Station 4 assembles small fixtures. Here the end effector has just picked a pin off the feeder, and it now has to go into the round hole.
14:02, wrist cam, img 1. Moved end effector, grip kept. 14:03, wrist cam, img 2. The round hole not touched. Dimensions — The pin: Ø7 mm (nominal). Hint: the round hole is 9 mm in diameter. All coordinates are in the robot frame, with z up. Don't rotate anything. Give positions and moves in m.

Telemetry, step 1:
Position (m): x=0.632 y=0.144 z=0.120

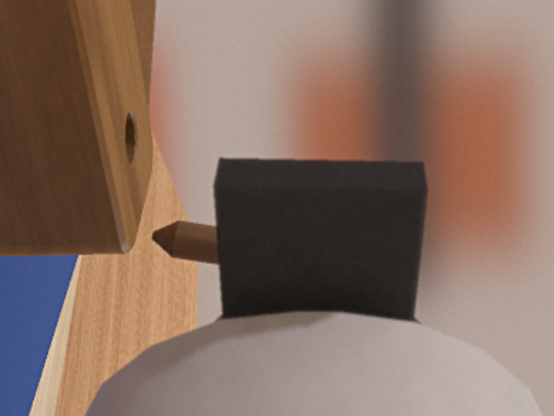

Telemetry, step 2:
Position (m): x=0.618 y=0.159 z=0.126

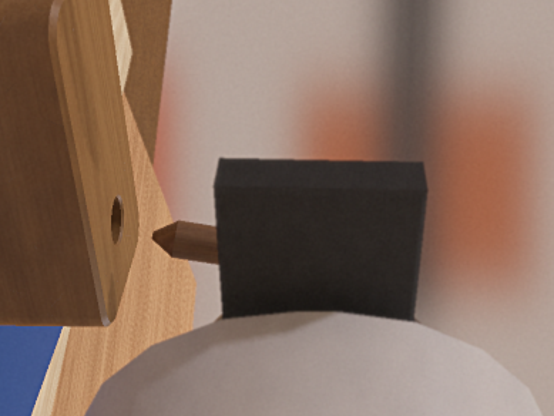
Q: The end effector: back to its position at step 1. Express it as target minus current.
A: x=0.014 y=-0.015 z=-0.006
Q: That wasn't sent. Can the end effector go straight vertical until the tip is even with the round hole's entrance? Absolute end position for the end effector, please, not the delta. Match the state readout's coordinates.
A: x=0.618 y=0.159 z=0.119
